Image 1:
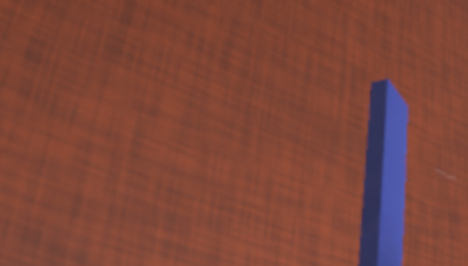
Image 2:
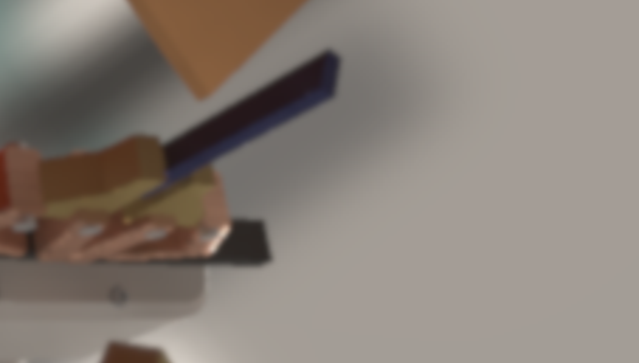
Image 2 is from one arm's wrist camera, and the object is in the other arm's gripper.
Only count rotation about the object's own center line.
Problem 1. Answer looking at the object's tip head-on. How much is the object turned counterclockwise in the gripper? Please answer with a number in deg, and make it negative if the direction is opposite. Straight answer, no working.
-26
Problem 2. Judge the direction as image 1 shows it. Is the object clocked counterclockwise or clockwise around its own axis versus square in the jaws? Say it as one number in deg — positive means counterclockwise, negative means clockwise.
26
